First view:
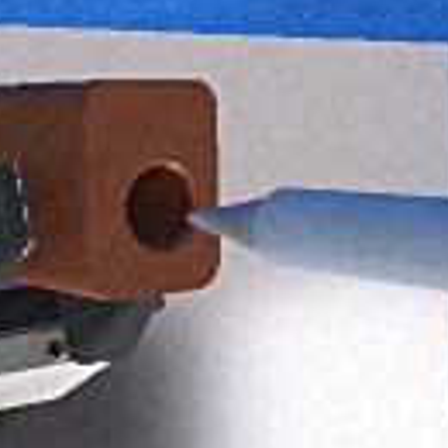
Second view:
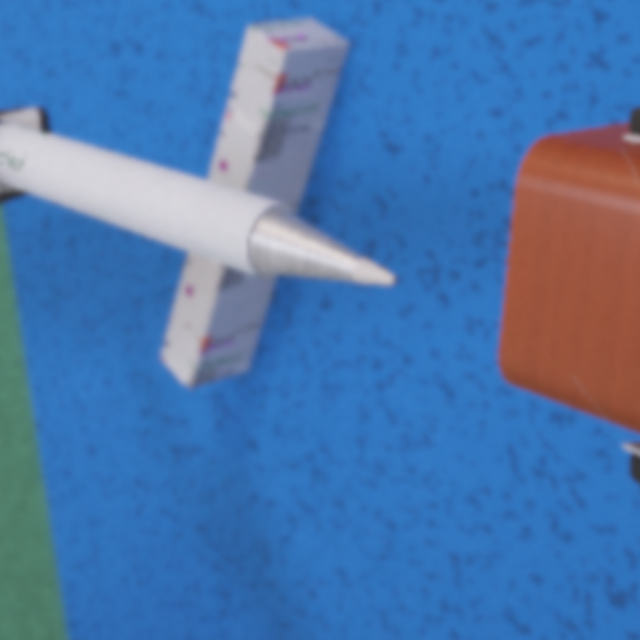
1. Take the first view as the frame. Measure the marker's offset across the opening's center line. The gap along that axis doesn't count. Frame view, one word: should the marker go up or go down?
up
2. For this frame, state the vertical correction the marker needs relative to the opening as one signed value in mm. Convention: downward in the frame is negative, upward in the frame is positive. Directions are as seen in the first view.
+1 mm
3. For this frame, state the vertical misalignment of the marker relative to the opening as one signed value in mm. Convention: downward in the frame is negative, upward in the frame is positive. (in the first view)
-1 mm
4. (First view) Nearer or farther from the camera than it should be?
nearer
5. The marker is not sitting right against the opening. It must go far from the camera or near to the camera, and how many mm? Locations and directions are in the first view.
Far from the camera, by 14 mm.
